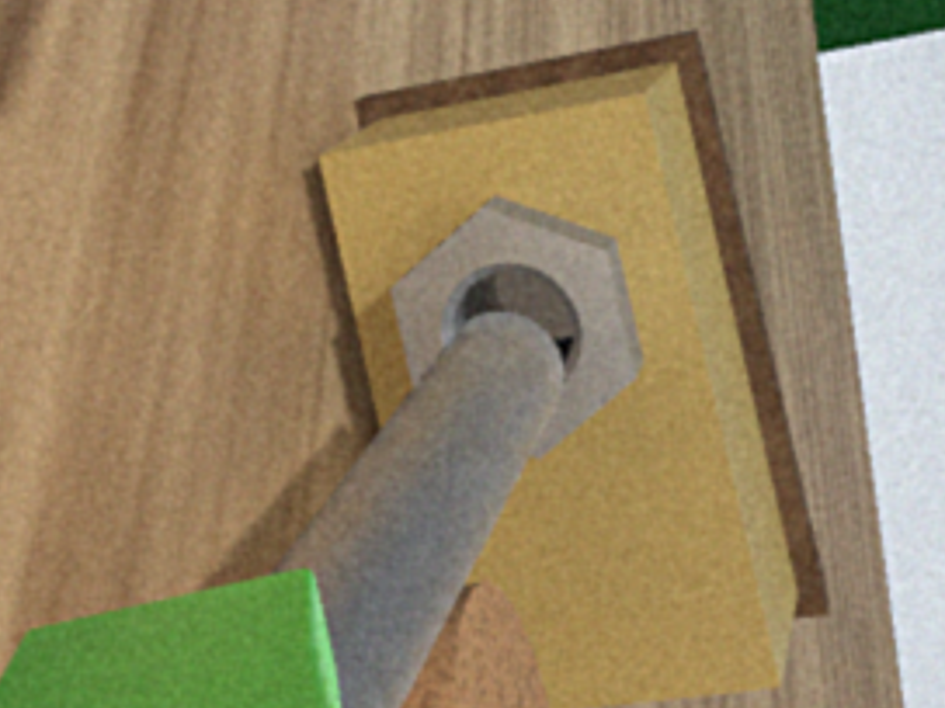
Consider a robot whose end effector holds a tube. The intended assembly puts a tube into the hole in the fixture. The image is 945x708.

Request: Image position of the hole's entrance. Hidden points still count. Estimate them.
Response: (510, 333)
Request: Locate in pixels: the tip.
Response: (503, 371)
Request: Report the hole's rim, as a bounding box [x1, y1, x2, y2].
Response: [451, 273, 571, 392]
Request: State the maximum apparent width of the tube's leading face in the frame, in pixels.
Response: 124
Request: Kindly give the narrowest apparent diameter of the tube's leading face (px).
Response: 115
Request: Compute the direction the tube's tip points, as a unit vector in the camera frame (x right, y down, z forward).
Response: [0.28, -0.04, 0.96]
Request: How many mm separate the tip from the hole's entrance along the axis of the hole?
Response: 8.5 mm
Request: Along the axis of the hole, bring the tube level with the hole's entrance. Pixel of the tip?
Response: (520, 349)
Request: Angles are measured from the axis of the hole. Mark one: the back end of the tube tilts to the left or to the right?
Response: right
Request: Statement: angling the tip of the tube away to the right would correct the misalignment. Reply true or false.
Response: true
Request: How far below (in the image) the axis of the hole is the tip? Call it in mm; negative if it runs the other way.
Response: 1.4
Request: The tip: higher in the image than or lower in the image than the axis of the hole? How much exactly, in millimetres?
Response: 1.4 mm lower
